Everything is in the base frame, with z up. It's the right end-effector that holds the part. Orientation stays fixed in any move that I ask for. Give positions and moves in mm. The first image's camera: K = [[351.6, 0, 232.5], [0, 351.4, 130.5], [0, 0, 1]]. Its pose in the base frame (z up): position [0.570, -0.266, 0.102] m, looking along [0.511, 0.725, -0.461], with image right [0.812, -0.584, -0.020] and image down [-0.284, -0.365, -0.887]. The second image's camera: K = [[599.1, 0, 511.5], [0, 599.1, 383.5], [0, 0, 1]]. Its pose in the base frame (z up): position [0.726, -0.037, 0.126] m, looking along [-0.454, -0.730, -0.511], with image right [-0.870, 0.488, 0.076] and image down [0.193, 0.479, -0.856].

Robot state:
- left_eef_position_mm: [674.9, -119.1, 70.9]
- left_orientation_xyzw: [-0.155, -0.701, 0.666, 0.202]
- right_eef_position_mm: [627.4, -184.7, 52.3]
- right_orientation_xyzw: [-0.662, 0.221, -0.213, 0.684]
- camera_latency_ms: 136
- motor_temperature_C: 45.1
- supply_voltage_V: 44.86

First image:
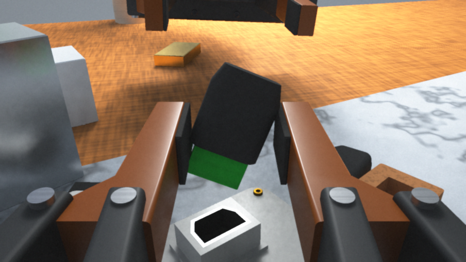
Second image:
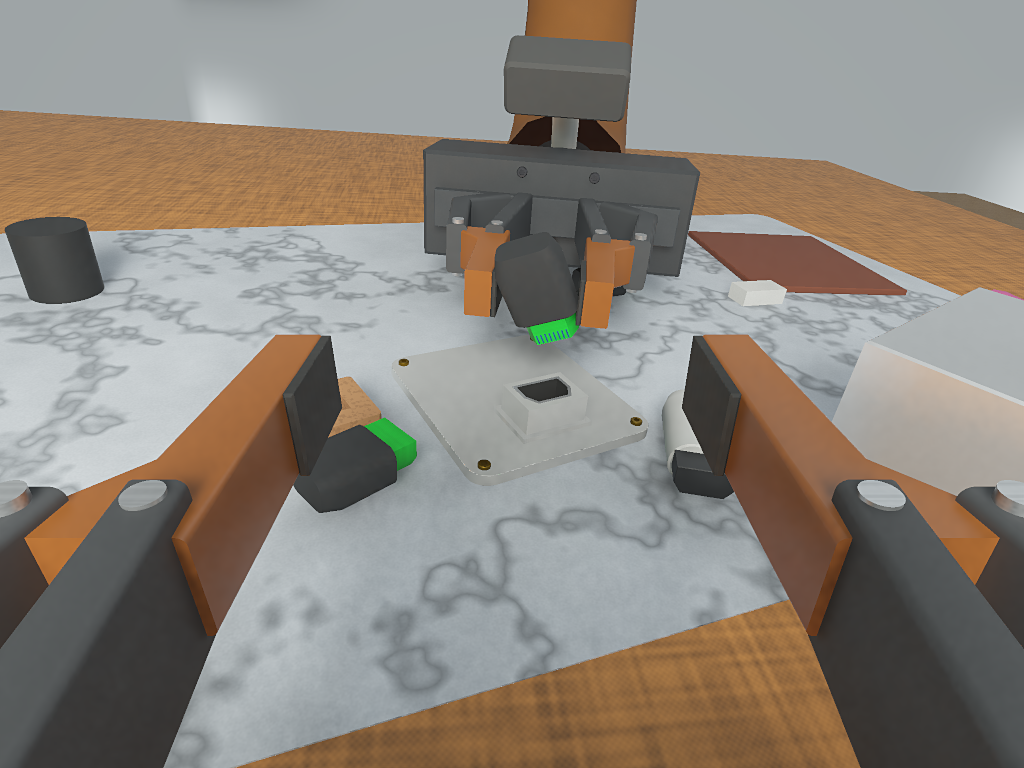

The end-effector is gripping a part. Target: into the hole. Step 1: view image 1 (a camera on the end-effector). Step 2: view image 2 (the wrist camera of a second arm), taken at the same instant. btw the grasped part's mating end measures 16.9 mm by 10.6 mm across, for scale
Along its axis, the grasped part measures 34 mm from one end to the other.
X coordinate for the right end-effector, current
627.4
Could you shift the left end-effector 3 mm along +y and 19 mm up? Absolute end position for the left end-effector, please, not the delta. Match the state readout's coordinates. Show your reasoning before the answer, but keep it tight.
Now at [674.9, -119.1, 70.9]
Move by [0.0, 3.0, 19.0]
x: 674.9 + 0.0 = 674.9
y: -119.1 + 3.0 = -116.1
z: 70.9 + 19.0 = 89.9
Final answer: [674.9, -116.1, 89.9]
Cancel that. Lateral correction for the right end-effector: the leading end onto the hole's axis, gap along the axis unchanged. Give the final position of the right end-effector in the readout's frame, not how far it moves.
[629.4, -183.4, 52.3]
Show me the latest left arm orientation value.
[-0.155, -0.701, 0.666, 0.202]
